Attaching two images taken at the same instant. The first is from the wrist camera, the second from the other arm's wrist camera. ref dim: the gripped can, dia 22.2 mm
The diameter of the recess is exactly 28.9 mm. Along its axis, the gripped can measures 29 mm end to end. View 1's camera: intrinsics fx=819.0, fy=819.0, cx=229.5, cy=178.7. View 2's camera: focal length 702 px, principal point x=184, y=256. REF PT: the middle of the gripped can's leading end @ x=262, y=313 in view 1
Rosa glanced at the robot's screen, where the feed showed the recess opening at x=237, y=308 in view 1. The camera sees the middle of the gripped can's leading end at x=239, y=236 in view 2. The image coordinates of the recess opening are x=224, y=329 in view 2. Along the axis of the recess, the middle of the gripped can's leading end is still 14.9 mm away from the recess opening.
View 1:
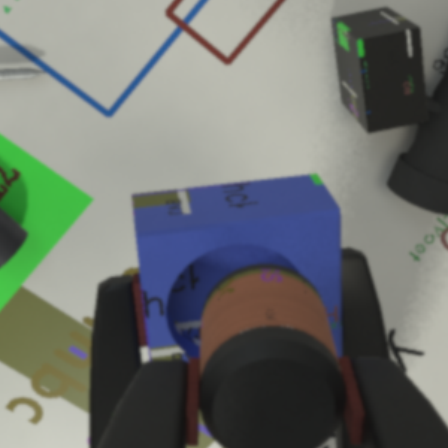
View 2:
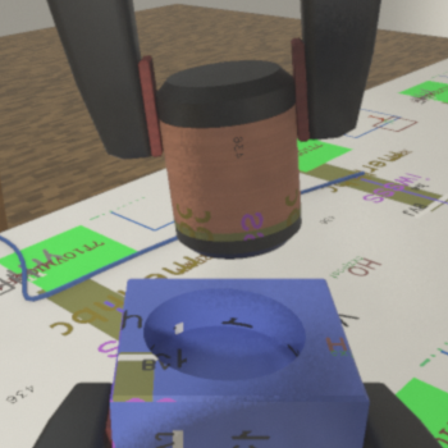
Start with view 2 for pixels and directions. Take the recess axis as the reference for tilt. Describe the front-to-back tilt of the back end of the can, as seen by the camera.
Leaning away from the camera
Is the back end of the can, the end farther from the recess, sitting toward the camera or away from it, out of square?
Away from it
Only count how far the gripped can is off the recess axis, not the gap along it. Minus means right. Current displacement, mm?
-2.1 mm
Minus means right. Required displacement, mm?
2.1 mm
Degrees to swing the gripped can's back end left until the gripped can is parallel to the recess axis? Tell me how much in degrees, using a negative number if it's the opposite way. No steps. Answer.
-7
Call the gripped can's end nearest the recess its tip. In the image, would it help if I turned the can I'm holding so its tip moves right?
No
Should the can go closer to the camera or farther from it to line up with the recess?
Closer
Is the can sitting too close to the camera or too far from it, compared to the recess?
Too far
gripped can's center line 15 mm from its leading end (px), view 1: x=267, y=359
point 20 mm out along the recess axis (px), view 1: x=254, y=366
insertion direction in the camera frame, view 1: [-0.15, -0.37, 0.92]
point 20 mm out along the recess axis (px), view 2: x=227, y=229
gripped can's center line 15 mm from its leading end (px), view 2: x=231, y=155
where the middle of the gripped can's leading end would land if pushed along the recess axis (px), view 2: x=236, y=307
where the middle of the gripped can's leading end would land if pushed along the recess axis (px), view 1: x=248, y=274
